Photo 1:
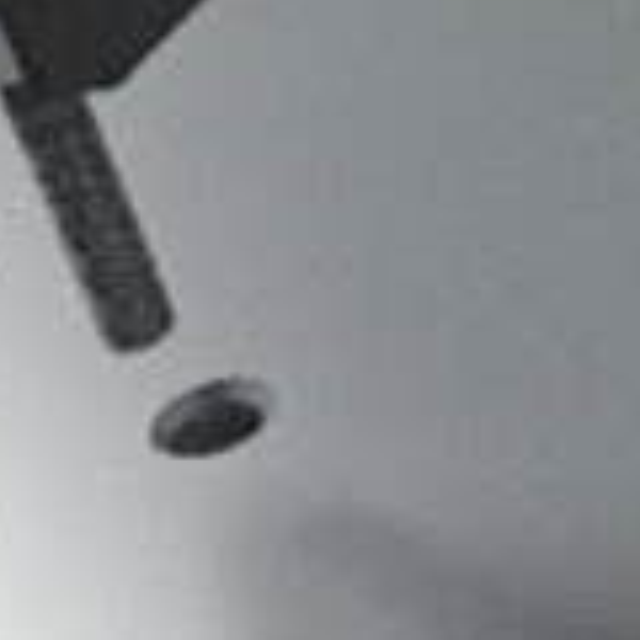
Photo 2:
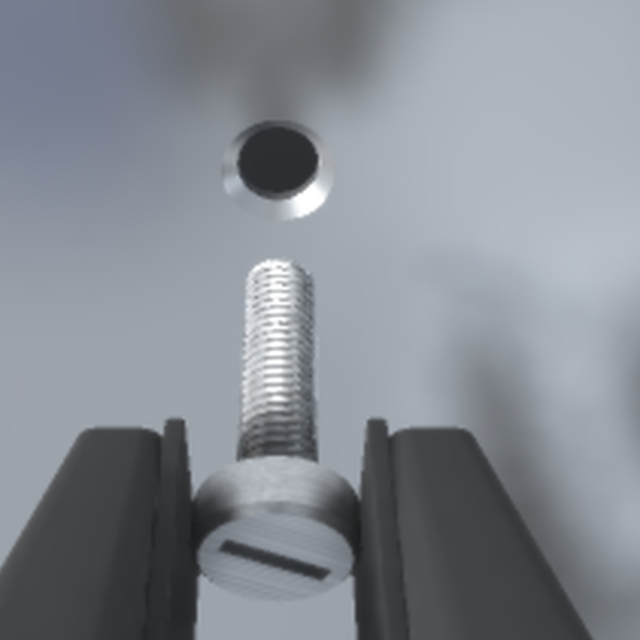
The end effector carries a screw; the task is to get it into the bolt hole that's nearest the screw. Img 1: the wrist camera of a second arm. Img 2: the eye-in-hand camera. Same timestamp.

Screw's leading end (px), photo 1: x=140, y=333
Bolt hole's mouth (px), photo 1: x=212, y=417
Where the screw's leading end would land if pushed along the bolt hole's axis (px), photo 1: x=186, y=452
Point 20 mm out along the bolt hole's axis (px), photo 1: x=127, y=189
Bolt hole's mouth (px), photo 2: x=278, y=172
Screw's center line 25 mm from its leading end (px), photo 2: x=276, y=519
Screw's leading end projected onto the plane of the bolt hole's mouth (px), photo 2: x=279, y=213

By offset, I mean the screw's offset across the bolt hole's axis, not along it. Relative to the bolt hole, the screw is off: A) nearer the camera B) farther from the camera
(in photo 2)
B

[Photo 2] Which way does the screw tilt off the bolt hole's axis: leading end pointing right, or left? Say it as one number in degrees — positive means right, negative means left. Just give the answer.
1
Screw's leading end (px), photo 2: x=280, y=284
